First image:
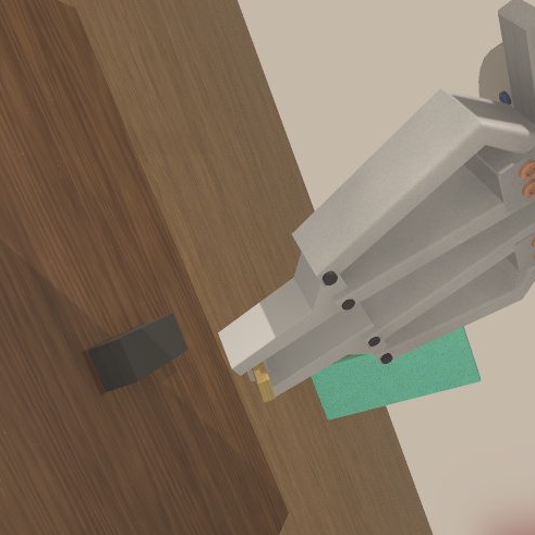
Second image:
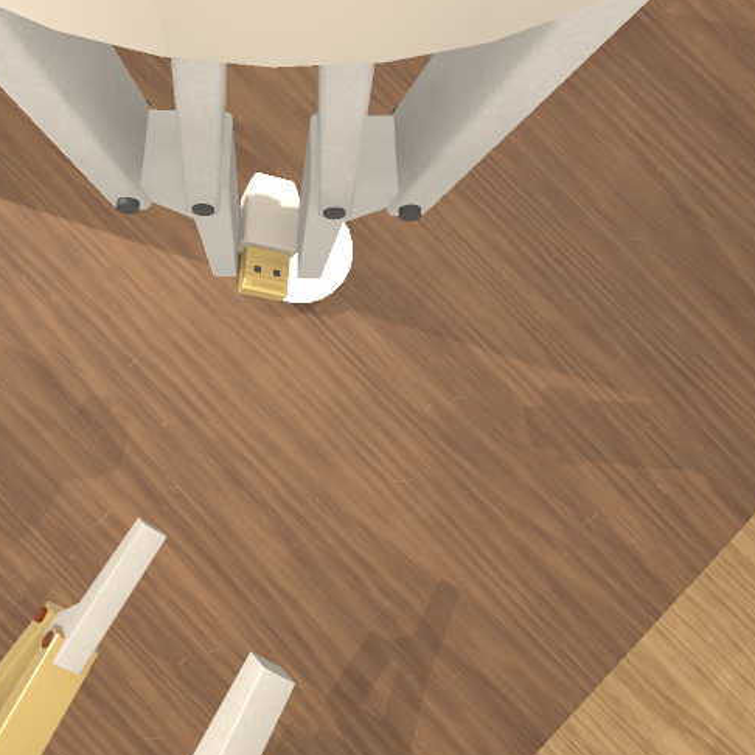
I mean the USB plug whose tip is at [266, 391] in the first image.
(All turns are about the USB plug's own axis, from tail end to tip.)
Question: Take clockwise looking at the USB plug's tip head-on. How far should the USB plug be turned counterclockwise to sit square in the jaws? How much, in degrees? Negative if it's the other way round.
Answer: 20
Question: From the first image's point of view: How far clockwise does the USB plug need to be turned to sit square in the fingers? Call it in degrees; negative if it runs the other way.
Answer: -20
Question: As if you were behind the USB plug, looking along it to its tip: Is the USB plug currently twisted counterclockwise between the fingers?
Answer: Yes
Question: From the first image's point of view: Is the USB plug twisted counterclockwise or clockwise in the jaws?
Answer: Clockwise
